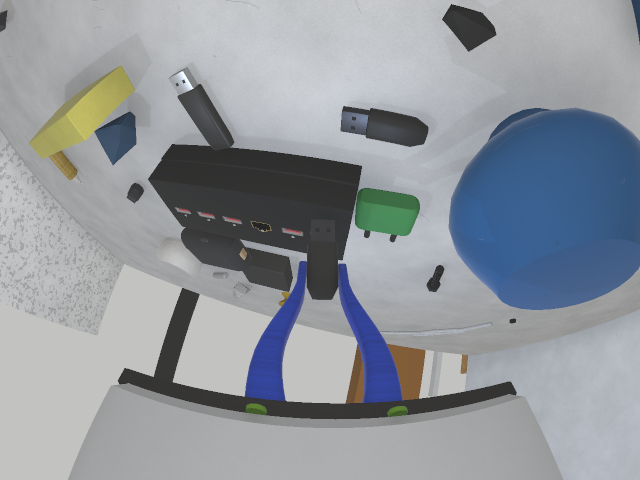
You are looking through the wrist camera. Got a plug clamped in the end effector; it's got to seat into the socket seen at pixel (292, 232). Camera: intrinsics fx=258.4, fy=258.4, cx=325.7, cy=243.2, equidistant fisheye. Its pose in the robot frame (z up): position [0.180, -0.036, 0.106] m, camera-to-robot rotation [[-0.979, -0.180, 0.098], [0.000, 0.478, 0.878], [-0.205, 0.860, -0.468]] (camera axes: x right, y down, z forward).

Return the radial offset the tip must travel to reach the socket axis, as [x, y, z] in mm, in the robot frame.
[19.5, 22.3, 0.0]
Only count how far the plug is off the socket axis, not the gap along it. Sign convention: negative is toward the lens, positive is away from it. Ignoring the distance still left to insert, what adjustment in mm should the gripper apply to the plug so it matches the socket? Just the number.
26.0
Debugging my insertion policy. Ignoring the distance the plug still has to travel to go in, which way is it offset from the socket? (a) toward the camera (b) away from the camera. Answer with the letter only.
a
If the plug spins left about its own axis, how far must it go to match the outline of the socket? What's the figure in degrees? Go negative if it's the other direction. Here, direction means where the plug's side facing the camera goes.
3
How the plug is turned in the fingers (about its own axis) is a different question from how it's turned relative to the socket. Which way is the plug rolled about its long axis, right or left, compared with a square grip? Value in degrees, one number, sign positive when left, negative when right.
0
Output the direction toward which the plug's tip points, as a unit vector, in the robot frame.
[0.19, -0.24, -0.95]
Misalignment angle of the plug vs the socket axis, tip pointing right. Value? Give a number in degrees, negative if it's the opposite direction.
-14
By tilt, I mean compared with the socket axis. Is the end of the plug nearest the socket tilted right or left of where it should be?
left
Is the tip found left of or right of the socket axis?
Right
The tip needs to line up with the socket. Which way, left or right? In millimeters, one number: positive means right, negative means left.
-14.3
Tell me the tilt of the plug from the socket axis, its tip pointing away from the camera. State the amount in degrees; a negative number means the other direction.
-12
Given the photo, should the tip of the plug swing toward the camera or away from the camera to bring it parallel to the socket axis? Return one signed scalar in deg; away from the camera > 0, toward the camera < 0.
12
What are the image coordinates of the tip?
(322, 220)
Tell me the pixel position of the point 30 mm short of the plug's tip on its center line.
(322, 280)
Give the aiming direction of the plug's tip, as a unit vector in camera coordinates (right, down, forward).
[0.00, -0.97, 0.25]
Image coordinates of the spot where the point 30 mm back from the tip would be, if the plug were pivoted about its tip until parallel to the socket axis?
(308, 275)
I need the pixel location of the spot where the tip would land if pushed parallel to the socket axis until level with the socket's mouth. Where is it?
(324, 216)
